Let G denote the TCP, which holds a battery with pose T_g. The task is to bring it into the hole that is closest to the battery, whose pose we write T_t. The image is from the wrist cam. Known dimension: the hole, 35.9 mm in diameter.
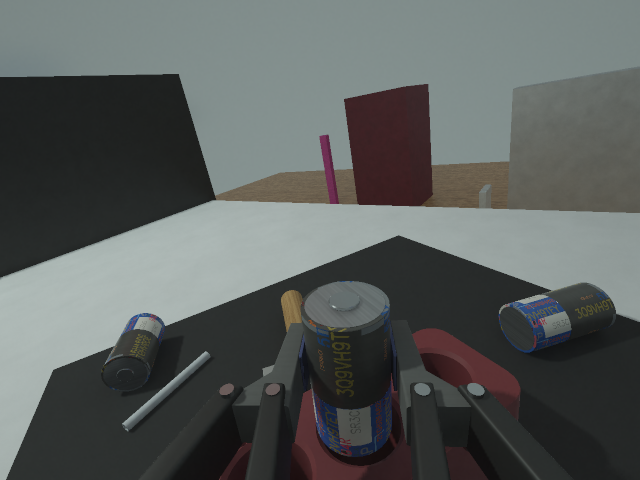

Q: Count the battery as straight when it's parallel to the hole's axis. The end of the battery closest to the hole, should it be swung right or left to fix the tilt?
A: It should be swung right.
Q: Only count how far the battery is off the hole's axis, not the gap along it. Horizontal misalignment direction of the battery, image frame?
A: left
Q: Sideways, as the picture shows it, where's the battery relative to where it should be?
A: Too far left
